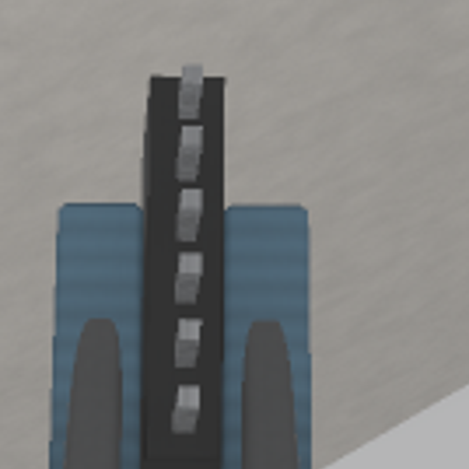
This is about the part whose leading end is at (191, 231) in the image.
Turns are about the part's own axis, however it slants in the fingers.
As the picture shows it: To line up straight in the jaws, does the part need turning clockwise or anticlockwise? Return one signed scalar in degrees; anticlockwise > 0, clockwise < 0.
0
